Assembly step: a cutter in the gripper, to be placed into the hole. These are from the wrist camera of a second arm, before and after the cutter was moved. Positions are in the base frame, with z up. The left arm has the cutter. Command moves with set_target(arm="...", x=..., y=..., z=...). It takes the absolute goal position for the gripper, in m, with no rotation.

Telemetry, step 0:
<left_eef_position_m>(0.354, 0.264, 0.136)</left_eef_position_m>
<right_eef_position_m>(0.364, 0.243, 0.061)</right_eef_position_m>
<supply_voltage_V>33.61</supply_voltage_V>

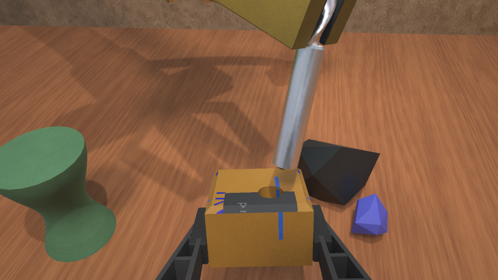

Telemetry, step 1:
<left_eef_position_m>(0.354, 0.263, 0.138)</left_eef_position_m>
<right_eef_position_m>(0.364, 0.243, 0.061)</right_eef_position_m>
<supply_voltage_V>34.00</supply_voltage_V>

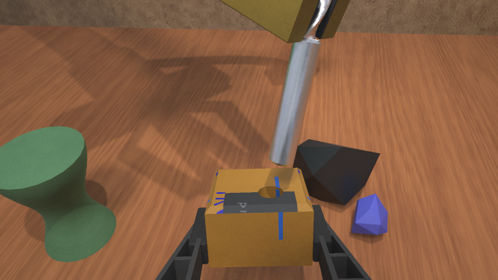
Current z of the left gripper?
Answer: 0.138
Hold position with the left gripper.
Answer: set_target(arm="left", x=0.354, y=0.263, z=0.138)
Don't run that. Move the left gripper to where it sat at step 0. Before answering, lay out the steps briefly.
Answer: Now at (0.354, 0.263, 0.138)
Move by (0.000, 0.001, -0.002)
x: 0.354 + 0.000 = 0.354
y: 0.263 + 0.001 = 0.264
z: 0.138 - 0.002 = 0.136
So: set_target(arm="left", x=0.354, y=0.264, z=0.136)
